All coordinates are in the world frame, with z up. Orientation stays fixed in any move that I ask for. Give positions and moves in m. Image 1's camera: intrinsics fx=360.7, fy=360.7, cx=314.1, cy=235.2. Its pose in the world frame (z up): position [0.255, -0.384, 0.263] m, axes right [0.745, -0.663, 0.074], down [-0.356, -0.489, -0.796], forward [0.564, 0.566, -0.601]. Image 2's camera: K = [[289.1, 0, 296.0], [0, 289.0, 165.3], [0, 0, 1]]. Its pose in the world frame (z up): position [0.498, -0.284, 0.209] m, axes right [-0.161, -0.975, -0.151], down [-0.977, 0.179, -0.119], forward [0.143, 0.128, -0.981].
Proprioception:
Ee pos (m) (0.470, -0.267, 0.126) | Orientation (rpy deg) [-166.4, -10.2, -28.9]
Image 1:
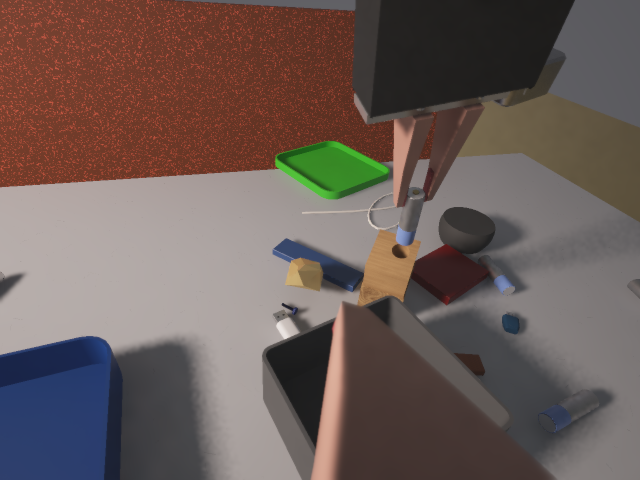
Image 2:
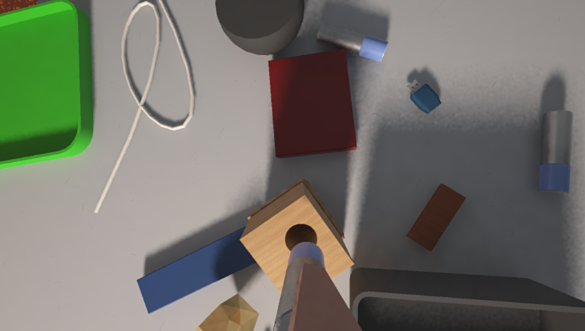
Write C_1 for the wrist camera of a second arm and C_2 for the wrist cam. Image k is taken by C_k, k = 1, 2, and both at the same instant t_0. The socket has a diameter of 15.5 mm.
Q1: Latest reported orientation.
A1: [-166.4, -10.2, -28.9]

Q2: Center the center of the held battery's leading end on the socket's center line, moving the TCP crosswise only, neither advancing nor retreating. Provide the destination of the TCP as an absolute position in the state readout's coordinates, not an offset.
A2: (0.471, -0.266, 0.126)
